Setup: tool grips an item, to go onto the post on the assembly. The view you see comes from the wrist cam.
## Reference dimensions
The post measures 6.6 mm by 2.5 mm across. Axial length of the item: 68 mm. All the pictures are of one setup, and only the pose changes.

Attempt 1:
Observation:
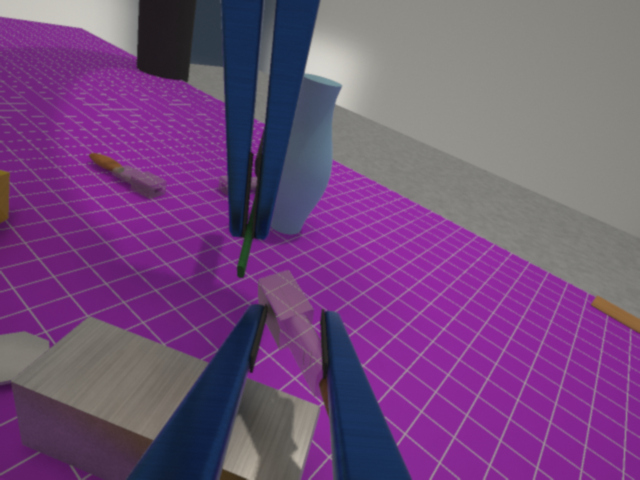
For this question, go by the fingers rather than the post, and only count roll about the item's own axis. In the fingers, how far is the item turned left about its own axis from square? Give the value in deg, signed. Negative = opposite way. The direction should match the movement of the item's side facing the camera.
1
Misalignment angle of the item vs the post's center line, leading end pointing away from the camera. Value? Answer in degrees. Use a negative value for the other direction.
10

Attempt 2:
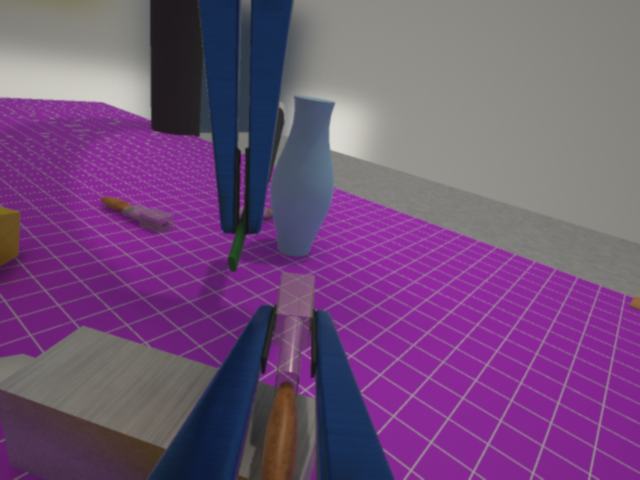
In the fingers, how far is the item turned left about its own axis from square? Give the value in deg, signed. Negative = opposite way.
-1
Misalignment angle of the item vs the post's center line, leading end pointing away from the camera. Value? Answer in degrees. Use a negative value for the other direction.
0

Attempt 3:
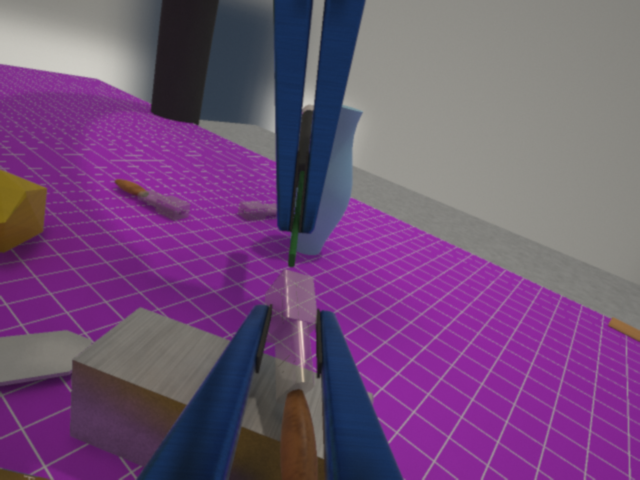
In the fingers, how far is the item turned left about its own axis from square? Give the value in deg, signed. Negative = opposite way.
-25
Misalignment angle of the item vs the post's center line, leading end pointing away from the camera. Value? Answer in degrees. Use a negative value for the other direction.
-8

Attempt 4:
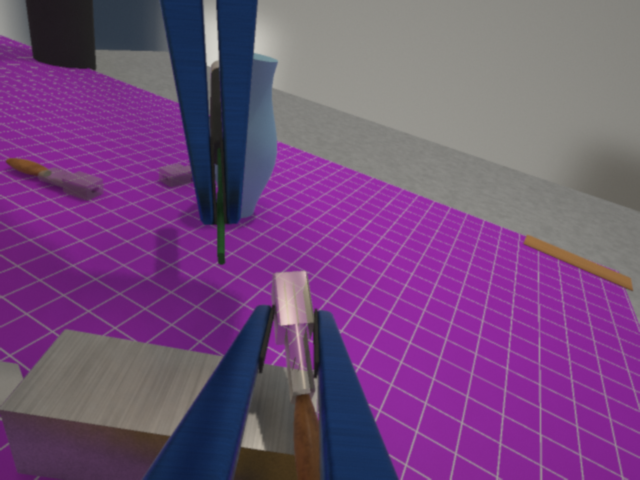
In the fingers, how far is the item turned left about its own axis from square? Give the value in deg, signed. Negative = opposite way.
-2
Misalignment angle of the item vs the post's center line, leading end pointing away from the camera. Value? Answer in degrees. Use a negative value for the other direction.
-6

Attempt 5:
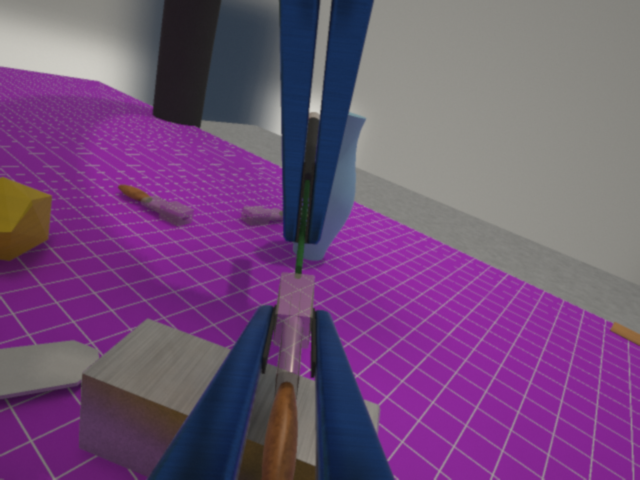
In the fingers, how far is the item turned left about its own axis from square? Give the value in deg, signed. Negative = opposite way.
0
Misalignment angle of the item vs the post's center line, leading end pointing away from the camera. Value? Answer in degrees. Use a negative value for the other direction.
0
